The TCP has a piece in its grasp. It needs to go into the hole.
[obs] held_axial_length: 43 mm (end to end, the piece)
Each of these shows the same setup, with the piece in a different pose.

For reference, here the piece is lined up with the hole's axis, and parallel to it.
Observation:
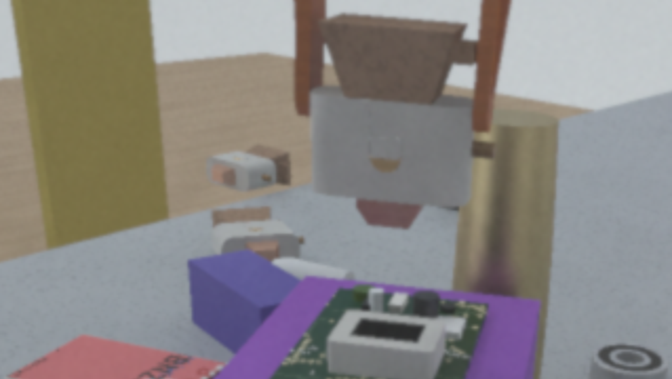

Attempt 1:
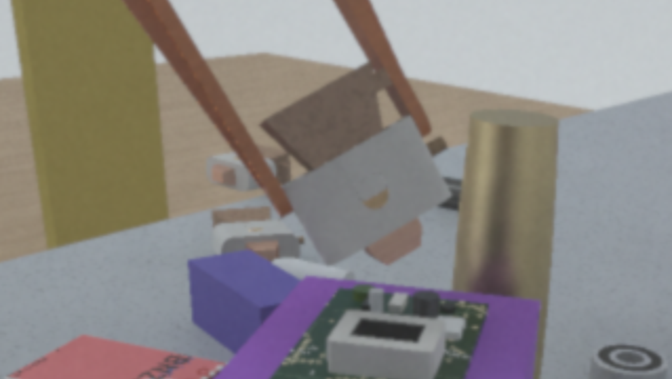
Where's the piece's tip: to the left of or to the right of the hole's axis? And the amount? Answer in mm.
right, 2.9 mm
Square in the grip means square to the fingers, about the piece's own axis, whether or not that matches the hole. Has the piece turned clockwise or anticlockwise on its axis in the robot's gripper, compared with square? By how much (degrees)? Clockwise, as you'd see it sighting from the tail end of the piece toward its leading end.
0°
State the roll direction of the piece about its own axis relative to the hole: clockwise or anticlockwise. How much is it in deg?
anticlockwise, 28°
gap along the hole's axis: 14.2 mm

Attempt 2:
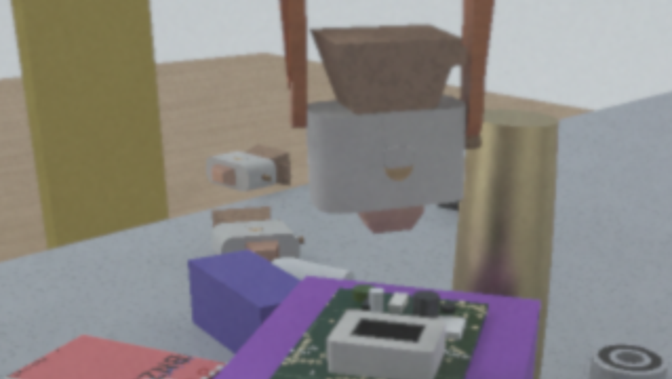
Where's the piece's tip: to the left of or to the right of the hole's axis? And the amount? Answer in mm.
left, 0.5 mm
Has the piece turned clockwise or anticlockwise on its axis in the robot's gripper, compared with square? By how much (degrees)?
anticlockwise, 12°
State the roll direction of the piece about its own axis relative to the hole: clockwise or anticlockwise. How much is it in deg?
anticlockwise, 32°
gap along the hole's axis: 23.8 mm

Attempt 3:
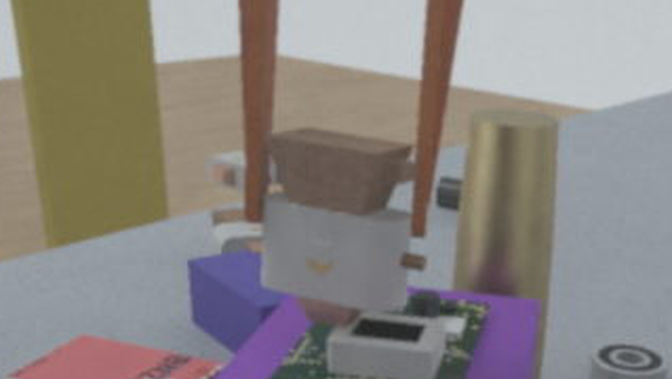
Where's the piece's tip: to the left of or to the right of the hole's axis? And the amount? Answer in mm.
left, 13.6 mm
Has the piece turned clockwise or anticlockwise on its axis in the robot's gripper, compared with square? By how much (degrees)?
clockwise, 20°
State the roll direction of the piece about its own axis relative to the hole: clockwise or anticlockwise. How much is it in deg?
clockwise, 13°
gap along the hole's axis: 0.5 mm
